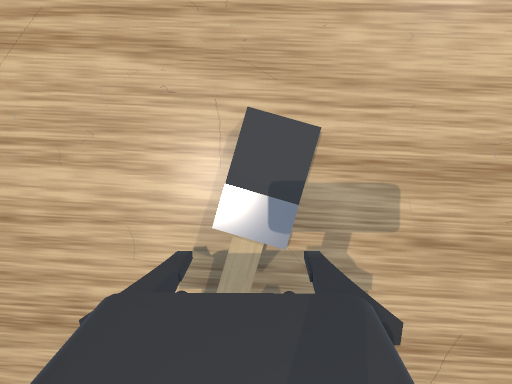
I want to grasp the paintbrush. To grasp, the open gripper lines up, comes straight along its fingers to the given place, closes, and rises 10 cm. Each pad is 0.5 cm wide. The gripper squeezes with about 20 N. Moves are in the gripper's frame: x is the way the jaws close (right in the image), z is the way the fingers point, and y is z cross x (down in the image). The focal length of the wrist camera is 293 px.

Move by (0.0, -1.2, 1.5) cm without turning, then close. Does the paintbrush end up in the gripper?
Yes.
